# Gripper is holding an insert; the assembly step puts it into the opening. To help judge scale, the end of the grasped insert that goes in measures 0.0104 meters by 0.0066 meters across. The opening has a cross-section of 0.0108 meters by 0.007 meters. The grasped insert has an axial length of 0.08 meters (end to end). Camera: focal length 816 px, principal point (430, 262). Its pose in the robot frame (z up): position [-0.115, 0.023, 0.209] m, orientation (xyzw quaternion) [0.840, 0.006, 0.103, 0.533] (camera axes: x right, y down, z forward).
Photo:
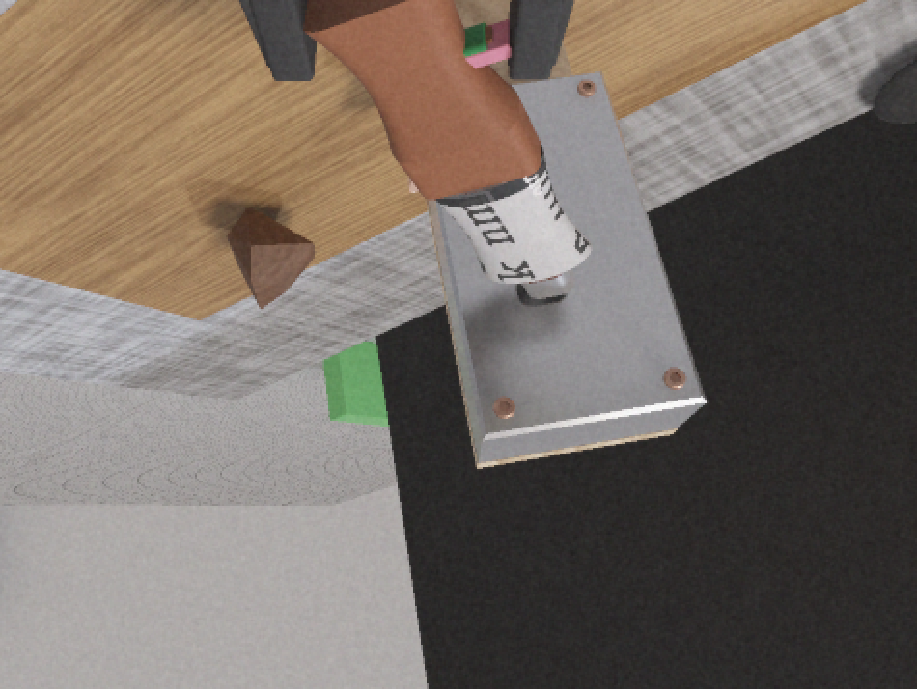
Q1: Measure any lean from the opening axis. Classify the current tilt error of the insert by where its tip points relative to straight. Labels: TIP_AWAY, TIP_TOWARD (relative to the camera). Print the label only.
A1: TIP_TOWARD
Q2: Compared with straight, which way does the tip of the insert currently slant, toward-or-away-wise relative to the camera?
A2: Toward the camera
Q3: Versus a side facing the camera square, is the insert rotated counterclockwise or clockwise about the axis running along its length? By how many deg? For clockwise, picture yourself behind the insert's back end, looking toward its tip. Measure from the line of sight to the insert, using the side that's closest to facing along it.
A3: 23.9° clockwise
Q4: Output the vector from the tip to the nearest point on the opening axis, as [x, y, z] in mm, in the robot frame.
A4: [-0.8, -0.1, -2.1]
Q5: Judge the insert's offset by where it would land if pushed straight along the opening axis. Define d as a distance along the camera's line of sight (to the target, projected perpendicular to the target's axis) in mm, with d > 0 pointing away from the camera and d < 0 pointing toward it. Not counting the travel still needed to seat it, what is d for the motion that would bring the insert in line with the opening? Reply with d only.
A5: 1
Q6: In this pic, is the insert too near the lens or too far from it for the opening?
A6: Too near
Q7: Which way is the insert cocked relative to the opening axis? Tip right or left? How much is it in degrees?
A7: 25.6° right
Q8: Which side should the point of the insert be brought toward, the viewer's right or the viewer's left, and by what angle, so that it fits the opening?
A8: The viewer's left, 25.6°
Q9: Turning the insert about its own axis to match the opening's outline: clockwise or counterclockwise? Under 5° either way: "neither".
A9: Counterclockwise
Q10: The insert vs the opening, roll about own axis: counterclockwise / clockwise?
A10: Clockwise
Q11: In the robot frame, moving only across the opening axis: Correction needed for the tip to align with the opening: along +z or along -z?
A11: -z
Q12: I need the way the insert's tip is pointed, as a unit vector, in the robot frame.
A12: [0.49, -0.84, 0.23]
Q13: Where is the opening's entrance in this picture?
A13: (541, 288)
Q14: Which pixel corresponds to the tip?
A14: (551, 283)
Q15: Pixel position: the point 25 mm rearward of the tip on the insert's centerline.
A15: (509, 216)
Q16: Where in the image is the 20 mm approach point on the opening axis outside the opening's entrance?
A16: (552, 248)
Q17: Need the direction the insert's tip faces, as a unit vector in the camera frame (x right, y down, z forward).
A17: [0.42, 0.52, 0.74]
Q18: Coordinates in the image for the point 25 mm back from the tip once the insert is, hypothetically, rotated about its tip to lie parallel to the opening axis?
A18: (567, 229)
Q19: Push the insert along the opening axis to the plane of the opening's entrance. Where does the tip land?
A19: (547, 296)
